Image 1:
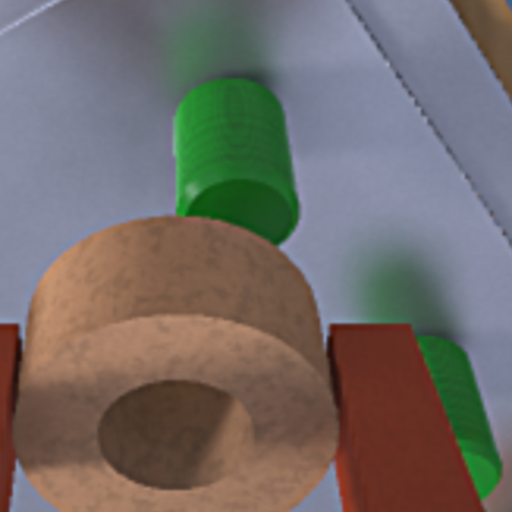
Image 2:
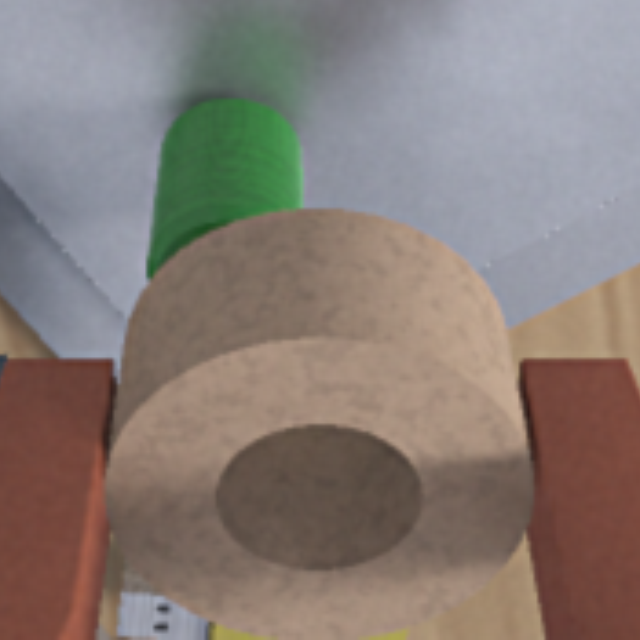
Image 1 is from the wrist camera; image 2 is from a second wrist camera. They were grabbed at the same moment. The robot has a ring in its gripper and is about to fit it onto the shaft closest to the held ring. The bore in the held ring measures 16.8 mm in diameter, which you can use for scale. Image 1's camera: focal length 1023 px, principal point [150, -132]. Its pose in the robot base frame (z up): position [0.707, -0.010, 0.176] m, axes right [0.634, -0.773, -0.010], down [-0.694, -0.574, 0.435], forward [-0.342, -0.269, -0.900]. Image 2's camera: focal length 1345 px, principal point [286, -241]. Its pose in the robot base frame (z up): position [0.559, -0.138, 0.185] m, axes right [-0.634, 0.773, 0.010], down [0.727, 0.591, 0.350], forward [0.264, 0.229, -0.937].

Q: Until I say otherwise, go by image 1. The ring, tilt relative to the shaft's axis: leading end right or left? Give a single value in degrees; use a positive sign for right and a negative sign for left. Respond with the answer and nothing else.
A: -1
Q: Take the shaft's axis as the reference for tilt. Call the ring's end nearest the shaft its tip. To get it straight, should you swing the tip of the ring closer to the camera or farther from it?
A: closer
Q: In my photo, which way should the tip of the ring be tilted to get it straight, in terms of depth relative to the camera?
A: Toward the camera
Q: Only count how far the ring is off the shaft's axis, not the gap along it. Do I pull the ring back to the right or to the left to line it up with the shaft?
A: right
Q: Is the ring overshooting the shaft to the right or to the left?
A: left
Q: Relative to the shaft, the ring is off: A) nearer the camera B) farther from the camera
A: B
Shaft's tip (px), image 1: [238, 220]
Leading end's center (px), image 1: [173, 328]
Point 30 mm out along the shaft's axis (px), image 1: [258, 434]
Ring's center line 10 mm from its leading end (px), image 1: [174, 400]
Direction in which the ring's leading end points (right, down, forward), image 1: [0.00, -0.39, 0.92]
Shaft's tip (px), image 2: [225, 277]
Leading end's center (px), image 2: [315, 357]
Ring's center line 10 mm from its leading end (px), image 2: [318, 452]
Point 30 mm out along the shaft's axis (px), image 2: [213, 542]
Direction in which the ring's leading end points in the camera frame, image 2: [0.00, -0.39, 0.92]
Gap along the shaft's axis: 14 mm
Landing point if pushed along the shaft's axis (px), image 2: [311, 250]
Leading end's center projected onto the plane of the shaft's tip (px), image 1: [172, 238]
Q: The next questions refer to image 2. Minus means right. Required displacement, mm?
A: 9 mm
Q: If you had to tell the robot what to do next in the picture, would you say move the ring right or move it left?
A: I'd say move it left.
